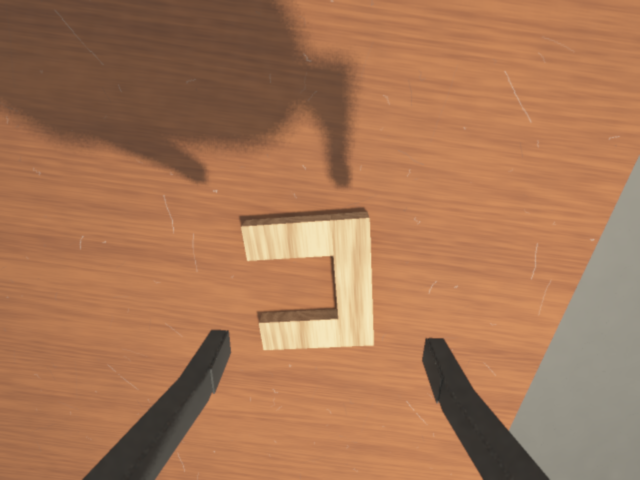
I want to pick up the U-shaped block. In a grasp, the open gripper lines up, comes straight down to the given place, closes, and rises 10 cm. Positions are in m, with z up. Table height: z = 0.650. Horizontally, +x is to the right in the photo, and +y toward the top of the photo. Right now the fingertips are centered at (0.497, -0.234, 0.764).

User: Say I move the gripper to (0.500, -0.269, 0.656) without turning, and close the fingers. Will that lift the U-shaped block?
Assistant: Yes
